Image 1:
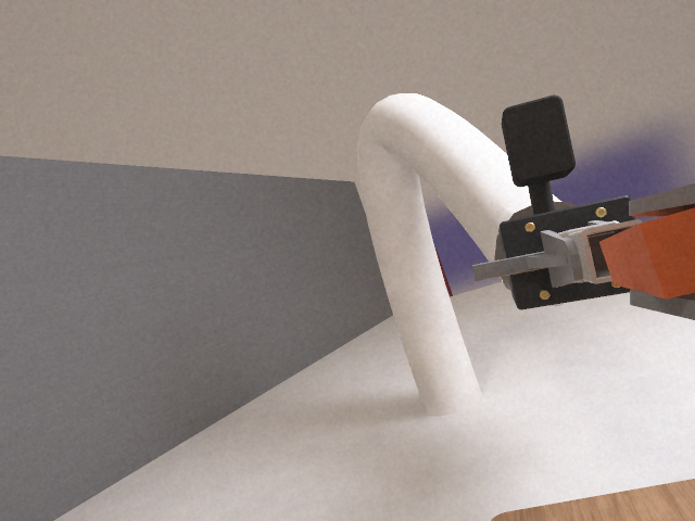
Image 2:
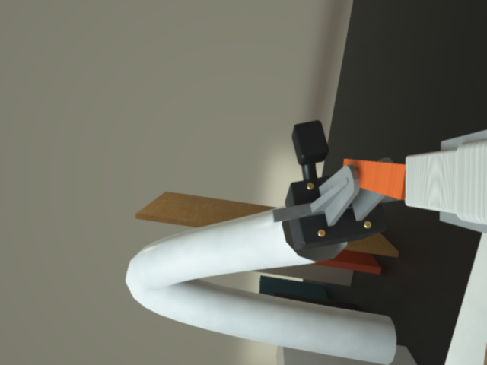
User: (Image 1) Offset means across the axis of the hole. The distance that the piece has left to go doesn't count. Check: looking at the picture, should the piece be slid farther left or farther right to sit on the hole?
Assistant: Farther left
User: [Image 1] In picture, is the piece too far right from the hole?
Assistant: Yes
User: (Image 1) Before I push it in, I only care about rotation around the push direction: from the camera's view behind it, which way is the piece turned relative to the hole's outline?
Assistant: Counterclockwise
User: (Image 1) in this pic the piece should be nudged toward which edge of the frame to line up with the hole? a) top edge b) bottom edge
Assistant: a
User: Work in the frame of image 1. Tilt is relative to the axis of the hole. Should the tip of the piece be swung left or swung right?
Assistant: It should be swung left.
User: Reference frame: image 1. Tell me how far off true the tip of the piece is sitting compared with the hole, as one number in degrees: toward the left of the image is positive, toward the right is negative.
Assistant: -6°
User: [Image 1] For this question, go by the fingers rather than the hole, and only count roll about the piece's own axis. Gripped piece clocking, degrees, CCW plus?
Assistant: +16°
